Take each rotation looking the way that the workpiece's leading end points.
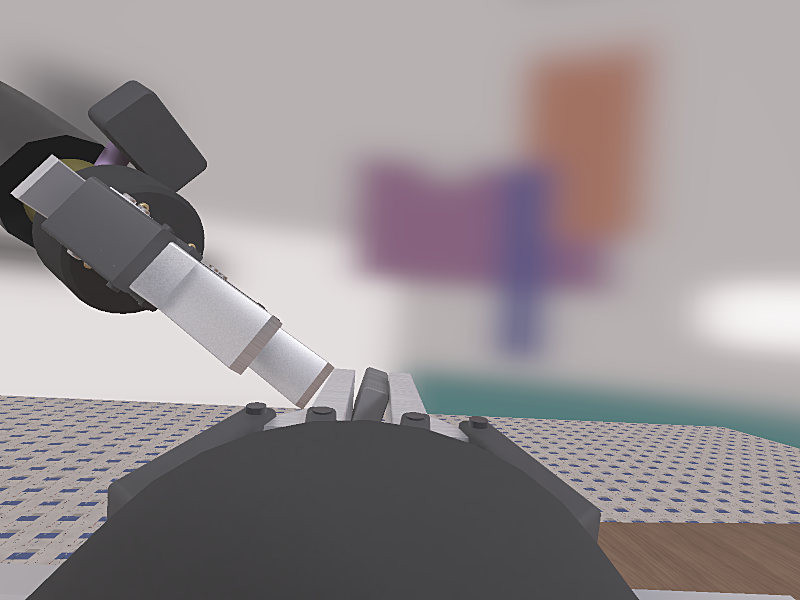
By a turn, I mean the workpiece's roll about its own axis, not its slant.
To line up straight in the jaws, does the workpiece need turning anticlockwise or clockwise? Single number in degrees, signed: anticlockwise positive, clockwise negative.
14.8
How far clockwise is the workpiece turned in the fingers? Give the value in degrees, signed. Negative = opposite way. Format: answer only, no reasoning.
14.8
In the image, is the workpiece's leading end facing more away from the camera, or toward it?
Away
